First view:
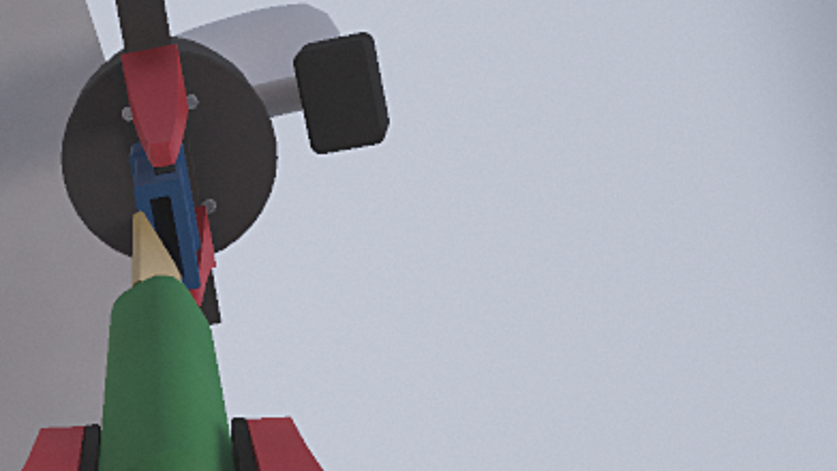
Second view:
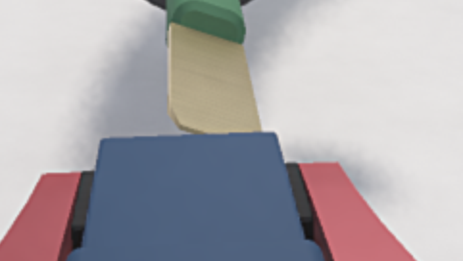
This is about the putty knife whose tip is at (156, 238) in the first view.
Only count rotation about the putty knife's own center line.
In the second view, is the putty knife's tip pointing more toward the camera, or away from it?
toward
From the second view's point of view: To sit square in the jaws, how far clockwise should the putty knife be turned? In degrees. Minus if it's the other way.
-28
